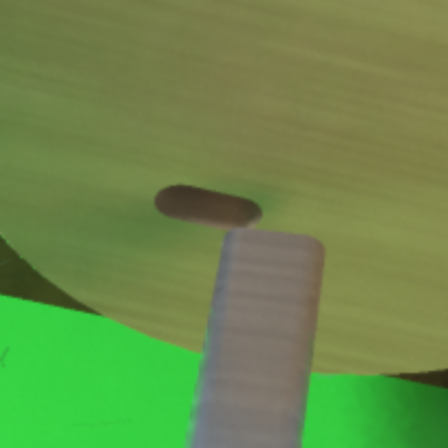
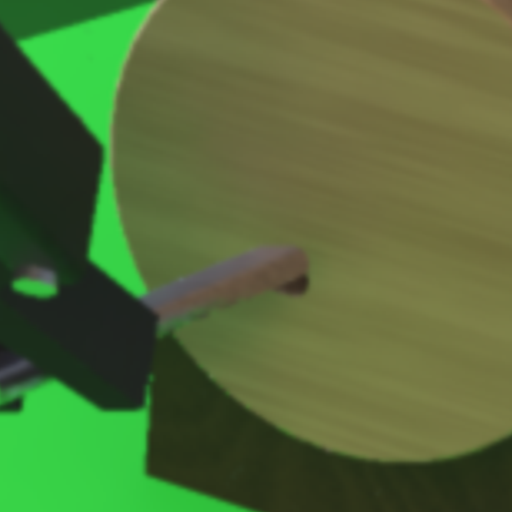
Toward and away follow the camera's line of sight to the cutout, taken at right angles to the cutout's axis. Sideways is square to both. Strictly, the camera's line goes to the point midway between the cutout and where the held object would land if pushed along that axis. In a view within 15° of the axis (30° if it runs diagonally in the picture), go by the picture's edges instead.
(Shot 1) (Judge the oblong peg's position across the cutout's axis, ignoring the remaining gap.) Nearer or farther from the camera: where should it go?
farther

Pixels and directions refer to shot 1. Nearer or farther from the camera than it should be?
nearer

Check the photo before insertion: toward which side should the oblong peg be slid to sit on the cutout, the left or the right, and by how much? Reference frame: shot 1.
The left, 5.7 mm

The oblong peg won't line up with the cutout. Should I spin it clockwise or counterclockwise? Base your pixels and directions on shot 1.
Spin it 18° clockwise.

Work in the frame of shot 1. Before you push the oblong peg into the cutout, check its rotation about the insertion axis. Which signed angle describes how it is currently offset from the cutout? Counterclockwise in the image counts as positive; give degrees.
+18°

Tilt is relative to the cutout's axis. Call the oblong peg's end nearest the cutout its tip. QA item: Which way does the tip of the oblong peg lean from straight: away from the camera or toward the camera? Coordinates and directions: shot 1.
The tip leans 7° away from the camera.

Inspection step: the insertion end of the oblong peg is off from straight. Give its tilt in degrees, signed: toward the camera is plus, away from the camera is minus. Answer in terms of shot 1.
-7°

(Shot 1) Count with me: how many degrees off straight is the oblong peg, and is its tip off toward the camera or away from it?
7 degrees, away from the camera.

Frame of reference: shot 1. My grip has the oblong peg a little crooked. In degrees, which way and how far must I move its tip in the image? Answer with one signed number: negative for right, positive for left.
7°

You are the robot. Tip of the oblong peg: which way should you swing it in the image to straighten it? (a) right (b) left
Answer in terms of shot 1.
b
